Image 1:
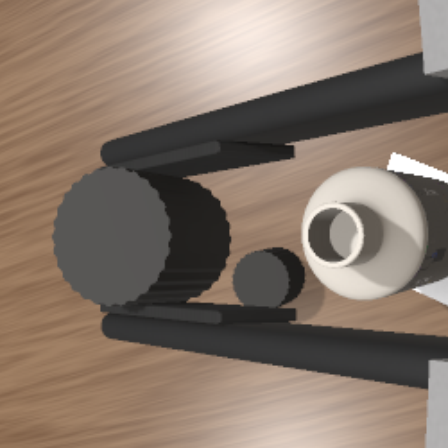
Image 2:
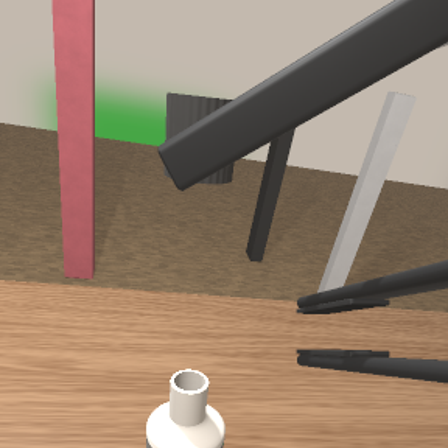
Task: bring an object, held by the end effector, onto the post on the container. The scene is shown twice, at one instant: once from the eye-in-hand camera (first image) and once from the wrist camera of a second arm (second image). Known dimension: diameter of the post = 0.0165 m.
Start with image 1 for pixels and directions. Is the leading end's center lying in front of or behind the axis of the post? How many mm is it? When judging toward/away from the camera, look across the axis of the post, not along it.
behind, 2.4 mm
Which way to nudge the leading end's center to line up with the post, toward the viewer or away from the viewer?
toward
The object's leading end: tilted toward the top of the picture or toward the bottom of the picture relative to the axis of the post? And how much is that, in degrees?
down, 3°
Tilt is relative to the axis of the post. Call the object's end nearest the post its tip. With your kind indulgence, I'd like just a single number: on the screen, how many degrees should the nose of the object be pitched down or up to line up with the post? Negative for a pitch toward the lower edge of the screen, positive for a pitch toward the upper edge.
+3°
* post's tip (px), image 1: (332, 235)
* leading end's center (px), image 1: (175, 239)
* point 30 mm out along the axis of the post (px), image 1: (291, 237)
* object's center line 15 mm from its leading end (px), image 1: (132, 237)
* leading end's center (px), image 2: (198, 177)
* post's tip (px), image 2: (189, 380)
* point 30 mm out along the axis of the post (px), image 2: (194, 320)
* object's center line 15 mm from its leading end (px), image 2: (202, 124)
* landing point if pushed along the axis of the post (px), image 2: (184, 379)
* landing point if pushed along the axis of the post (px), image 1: (323, 232)
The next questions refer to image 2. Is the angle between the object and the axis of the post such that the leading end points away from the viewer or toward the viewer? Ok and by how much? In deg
toward, 3°
